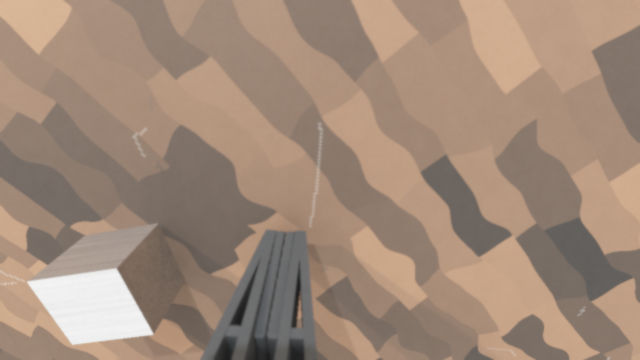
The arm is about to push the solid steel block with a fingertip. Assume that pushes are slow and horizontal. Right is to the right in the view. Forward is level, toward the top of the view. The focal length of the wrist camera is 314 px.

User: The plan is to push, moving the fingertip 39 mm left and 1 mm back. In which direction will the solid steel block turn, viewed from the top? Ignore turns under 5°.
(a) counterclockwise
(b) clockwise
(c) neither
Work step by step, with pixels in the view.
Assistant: The push goes from [286, 244] to [145, 245].
In the view, it goes mostly left.
The center of mass is at [117, 281]. Projected to the push's height, it's at [127, 269].
The push's line passes above the center of mass.
Pushing left, above the center of mass, turns it counterclockwise.
Answer: a
